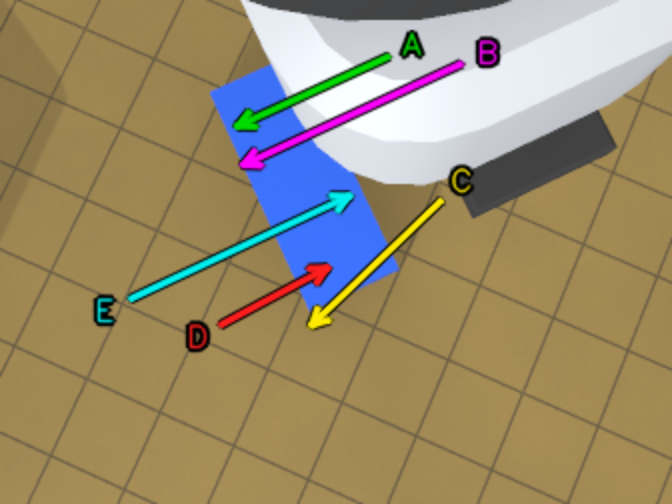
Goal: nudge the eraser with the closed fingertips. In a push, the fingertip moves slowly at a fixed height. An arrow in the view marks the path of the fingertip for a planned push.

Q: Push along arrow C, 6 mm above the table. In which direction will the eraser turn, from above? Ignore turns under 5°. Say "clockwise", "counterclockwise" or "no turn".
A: clockwise
